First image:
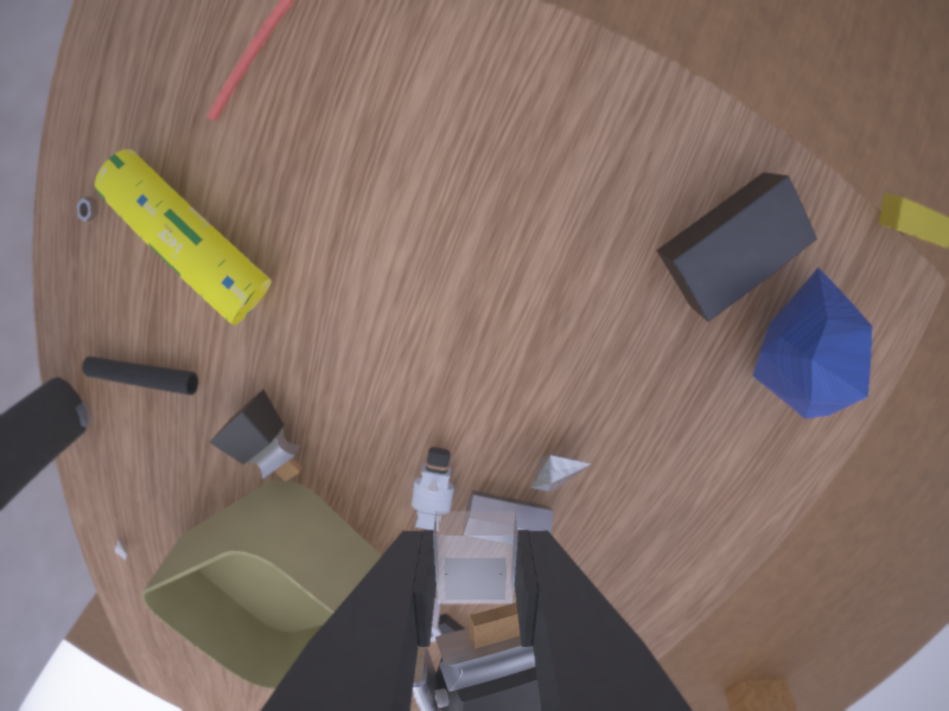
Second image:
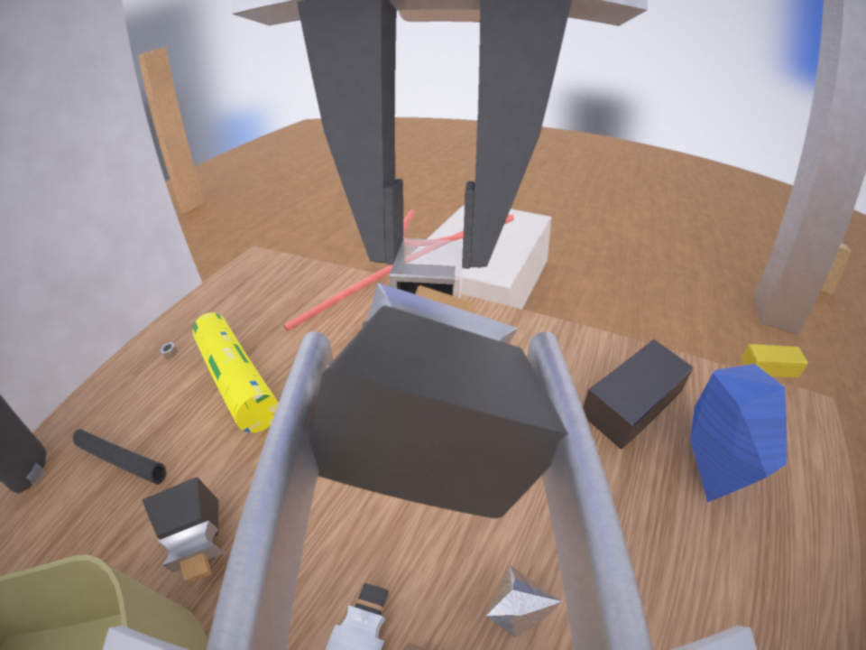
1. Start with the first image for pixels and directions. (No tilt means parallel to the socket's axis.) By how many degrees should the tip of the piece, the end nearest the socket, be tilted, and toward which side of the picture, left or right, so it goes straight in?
2° to the right
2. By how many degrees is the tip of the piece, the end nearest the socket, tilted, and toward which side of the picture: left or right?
2° to the left
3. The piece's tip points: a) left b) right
a
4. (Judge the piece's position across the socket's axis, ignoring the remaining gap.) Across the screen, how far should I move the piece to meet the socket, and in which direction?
5.7 mm to the left
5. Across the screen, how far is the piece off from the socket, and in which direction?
5.7 mm to the right
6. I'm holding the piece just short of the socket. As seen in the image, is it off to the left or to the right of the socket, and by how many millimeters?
To the right, 5.7 mm
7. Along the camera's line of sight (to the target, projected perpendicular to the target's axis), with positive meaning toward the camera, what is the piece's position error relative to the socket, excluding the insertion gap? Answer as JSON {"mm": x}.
{"mm": 1.4}
